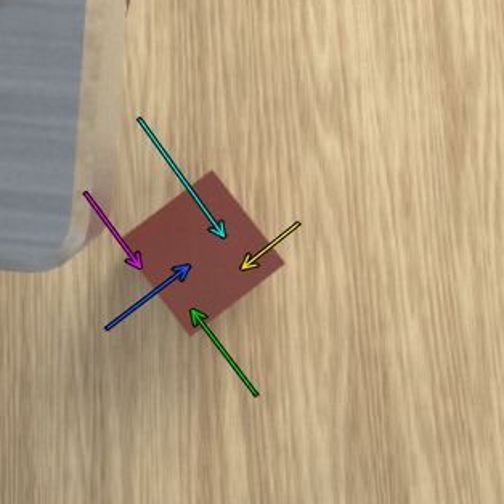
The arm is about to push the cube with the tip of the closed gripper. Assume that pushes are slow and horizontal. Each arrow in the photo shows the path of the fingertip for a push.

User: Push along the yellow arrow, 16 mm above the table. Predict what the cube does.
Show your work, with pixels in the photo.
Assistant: The push goes from (298, 223) to (242, 268).
In the photo, it goes mostly left.
The center of mass is at (199, 256).
The push's line passes below the center of mass.
Pushing left, below the center of mass, turns it clockwise.
Answer: It slides, and turns clockwise by about 20° (seen from above).
